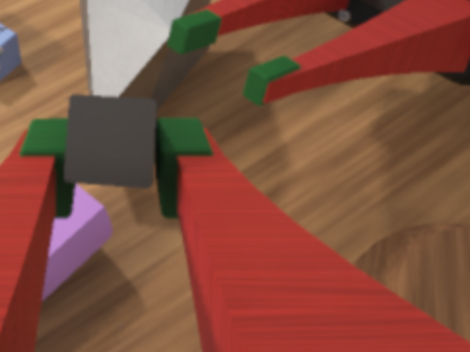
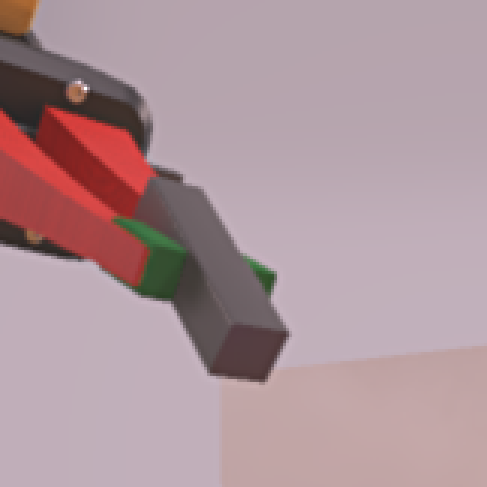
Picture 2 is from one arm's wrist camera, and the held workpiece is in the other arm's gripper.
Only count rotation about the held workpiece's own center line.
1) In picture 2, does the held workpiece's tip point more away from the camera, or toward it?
Toward
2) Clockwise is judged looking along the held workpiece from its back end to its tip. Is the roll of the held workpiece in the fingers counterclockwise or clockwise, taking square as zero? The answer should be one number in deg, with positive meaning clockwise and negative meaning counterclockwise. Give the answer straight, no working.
4
